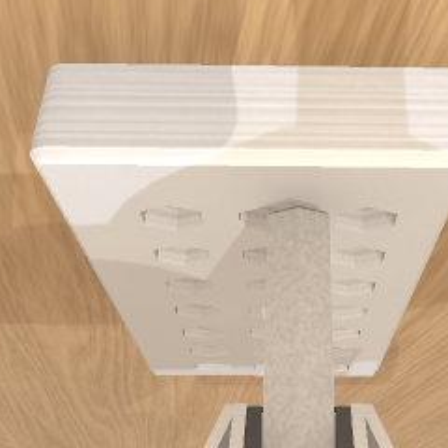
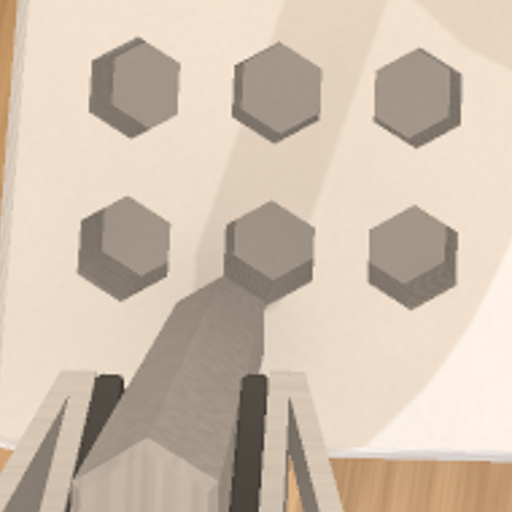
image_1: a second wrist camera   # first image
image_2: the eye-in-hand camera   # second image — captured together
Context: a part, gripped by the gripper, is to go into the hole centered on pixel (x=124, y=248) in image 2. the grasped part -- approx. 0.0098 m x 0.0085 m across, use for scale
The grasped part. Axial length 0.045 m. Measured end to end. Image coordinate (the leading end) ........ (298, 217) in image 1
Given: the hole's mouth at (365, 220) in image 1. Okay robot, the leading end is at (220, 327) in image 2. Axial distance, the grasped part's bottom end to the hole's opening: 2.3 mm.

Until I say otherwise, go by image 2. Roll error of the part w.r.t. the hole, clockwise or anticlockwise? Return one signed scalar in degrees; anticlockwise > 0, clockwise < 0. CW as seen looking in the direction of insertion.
+1

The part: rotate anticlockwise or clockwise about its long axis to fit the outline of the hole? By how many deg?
clockwise, 1 deg

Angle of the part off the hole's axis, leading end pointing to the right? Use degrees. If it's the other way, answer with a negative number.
0

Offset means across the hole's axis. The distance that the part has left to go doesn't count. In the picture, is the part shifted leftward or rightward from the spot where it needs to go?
It's shifted rightward.

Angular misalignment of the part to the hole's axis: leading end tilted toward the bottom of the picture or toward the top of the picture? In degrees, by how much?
0 deg

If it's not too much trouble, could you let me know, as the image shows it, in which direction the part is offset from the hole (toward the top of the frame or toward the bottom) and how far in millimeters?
Toward the bottom of the frame, 7.1 mm
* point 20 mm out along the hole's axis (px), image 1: (373, 364)
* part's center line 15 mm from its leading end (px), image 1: (298, 329)
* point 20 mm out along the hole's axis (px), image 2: (78, 295)
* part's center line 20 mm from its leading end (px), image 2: (195, 393)
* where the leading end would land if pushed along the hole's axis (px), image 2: (223, 320)
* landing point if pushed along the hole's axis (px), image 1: (298, 202)
